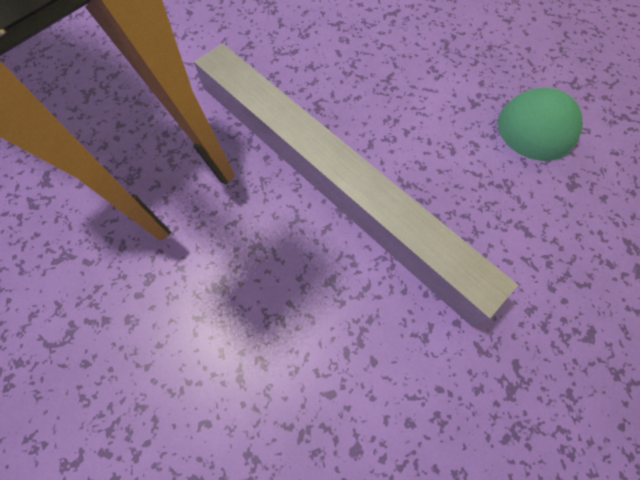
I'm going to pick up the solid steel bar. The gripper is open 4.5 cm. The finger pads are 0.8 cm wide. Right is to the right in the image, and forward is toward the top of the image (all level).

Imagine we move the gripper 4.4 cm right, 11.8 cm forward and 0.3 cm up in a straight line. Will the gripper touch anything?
Yes
